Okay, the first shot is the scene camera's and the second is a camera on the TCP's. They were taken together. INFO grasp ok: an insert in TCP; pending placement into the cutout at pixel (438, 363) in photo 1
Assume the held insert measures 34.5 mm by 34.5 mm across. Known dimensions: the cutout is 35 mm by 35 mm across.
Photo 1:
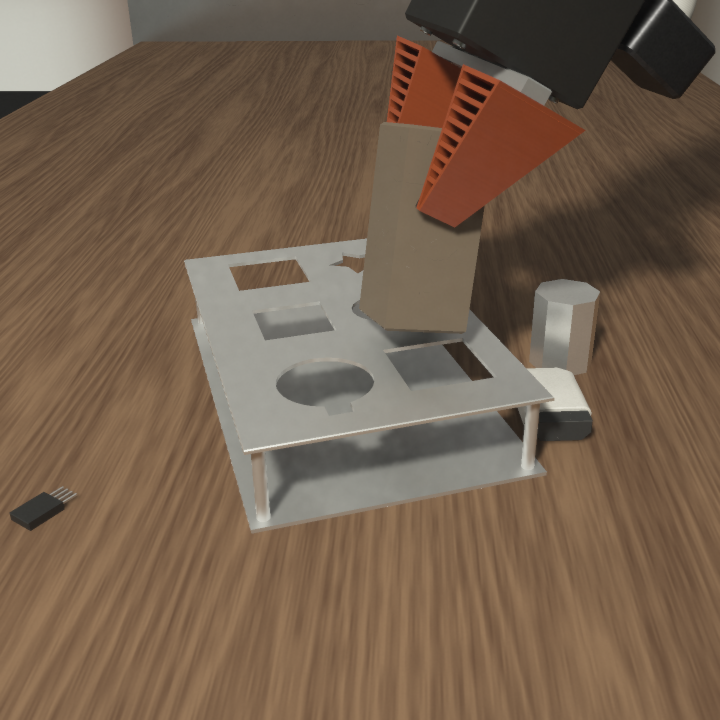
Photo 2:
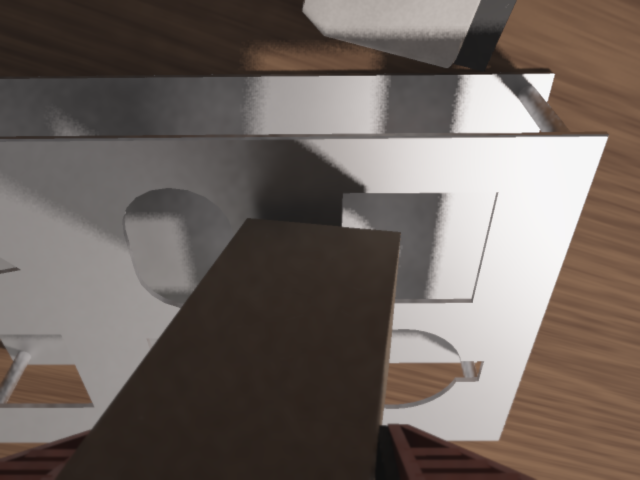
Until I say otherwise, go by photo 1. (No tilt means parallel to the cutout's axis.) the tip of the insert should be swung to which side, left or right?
right
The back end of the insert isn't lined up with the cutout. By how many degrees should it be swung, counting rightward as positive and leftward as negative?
-6°
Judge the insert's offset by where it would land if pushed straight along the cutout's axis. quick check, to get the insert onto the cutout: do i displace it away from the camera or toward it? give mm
toward the camera, 19.4 mm
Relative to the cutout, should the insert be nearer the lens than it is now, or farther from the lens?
Nearer
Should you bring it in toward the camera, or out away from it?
In toward the camera
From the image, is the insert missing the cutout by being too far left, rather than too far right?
Yes
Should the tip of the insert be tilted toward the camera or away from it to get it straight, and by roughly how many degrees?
Away from the camera, 14°
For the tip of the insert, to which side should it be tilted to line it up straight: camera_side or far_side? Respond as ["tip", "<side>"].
["tip", "far_side"]
